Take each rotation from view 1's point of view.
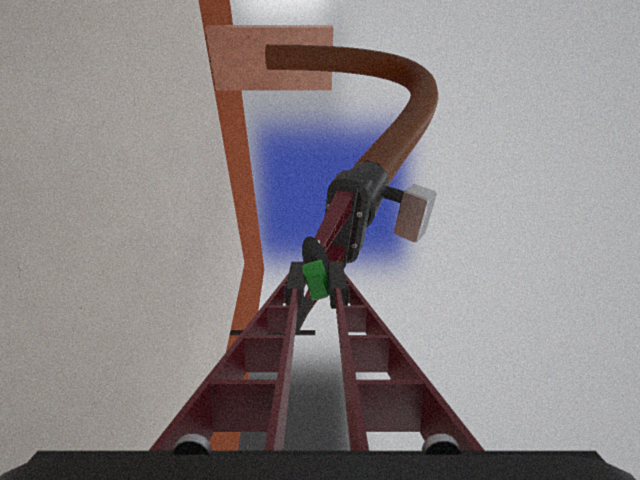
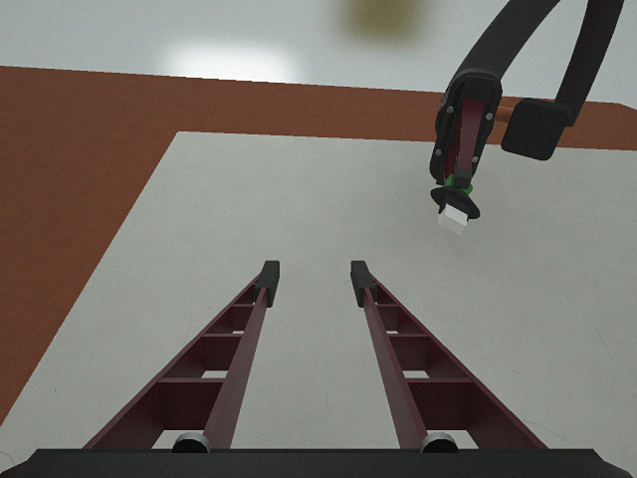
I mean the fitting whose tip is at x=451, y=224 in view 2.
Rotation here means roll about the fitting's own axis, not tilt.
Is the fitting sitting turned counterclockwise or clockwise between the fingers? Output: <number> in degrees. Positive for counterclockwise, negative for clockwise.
17
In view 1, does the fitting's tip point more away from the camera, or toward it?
away
